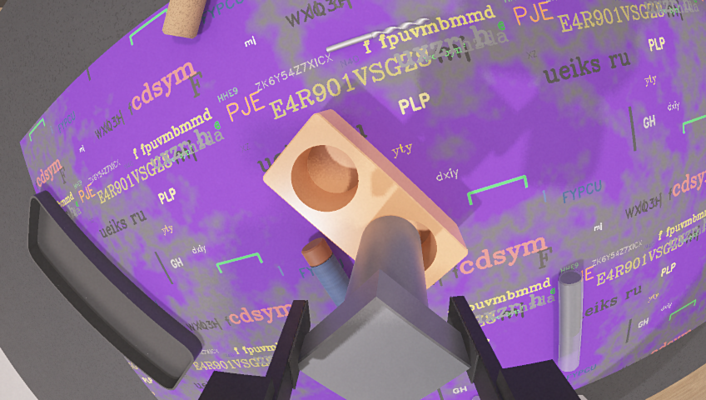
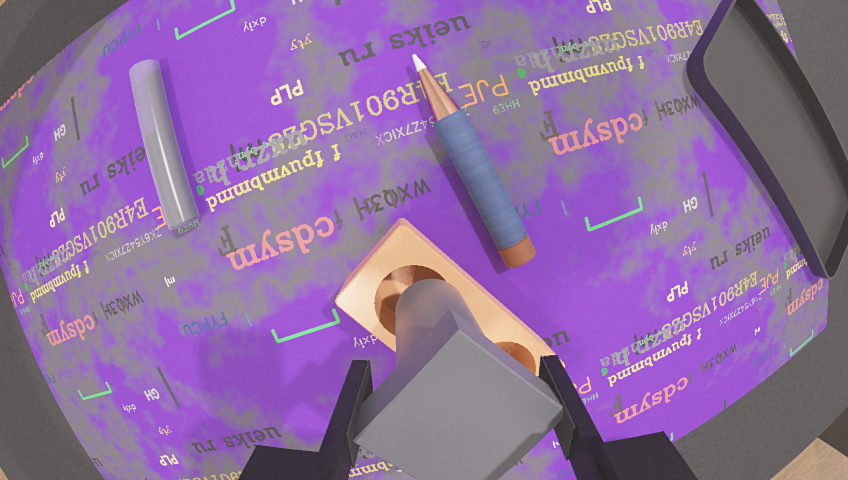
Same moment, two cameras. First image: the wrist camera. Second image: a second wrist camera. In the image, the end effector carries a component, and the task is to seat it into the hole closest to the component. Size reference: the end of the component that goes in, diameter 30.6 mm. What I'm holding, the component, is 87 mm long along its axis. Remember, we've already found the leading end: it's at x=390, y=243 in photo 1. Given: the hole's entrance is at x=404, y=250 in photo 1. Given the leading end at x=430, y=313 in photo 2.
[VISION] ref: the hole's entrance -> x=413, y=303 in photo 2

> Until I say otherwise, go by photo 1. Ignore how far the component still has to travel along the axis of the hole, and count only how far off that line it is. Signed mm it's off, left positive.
7.1 mm
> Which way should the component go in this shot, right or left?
It should go right.
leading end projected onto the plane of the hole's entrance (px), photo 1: x=390, y=242
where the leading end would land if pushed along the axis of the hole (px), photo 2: x=430, y=312
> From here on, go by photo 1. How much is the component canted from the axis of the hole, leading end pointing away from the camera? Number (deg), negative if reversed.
0.6
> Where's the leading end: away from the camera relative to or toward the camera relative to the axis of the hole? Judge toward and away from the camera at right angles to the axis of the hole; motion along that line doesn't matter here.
toward
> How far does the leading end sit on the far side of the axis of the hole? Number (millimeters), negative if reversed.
-4.3
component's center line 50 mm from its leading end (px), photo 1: x=386, y=300
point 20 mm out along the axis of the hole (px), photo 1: x=405, y=269
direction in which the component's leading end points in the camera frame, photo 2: [-0.10, -0.14, 0.98]
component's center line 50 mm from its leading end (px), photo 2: x=445, y=364
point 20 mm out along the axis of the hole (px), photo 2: x=415, y=318
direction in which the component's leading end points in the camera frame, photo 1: [0.11, -0.30, 0.95]
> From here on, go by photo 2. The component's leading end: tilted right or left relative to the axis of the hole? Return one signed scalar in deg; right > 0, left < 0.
-0.5
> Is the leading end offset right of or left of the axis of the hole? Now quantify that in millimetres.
right, 6.4 mm
